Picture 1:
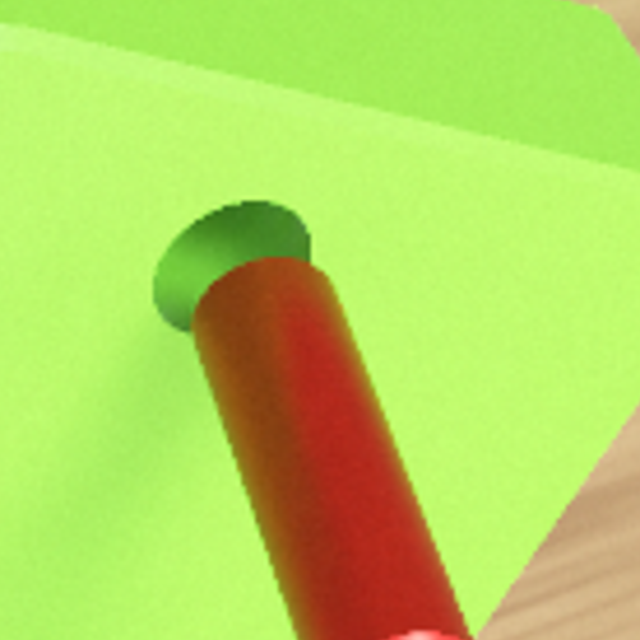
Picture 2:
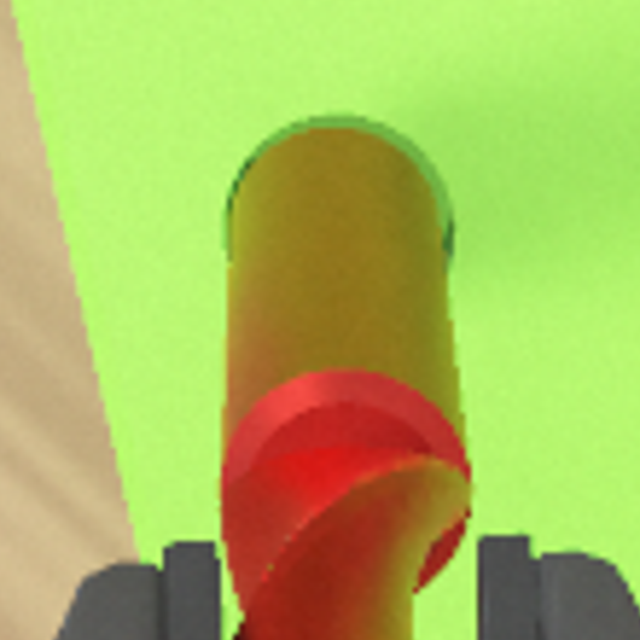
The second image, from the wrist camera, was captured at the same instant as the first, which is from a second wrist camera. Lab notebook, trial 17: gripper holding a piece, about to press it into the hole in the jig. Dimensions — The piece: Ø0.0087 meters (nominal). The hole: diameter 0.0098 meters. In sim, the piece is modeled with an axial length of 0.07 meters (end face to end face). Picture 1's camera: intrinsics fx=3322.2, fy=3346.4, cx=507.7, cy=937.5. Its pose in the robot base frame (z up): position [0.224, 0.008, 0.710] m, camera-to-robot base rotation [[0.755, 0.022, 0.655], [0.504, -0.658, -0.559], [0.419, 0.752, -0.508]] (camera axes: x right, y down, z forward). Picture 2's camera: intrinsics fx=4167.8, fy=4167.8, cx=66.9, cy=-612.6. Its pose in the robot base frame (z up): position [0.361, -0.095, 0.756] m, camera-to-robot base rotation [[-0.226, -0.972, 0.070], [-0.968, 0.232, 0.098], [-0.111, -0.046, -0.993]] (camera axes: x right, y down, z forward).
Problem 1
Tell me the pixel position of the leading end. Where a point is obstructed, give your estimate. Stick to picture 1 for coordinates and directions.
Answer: [262, 308]
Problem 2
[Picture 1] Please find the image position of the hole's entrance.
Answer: [232, 269]
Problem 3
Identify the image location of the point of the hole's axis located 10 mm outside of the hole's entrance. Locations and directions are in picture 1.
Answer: [300, 387]
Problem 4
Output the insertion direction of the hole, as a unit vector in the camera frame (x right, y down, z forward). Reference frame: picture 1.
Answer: [-0.42, -0.75, 0.51]
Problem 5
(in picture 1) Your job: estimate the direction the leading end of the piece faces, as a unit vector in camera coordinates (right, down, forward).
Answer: [-0.28, -0.76, 0.59]
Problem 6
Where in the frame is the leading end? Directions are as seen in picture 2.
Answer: [334, 223]
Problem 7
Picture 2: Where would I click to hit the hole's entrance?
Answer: [339, 230]
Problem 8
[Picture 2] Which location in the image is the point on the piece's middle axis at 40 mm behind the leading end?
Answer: [350, 600]
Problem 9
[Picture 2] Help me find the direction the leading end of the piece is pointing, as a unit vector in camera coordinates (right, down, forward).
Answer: [0.05, -0.10, 0.99]
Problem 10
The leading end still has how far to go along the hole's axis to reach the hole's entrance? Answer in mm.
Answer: 3.0 mm
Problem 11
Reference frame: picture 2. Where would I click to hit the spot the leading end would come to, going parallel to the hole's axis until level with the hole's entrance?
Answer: [338, 212]
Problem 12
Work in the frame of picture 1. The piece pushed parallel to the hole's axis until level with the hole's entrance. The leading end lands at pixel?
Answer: [242, 273]
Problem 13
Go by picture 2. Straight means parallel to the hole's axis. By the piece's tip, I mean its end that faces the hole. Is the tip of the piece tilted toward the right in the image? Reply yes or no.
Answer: no
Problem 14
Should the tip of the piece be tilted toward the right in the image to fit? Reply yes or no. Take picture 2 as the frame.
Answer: yes
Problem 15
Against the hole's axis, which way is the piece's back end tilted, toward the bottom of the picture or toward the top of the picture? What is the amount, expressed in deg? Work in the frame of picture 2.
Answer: down, 8.5°
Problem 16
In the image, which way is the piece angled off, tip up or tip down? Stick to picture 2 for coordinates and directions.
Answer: Tip up
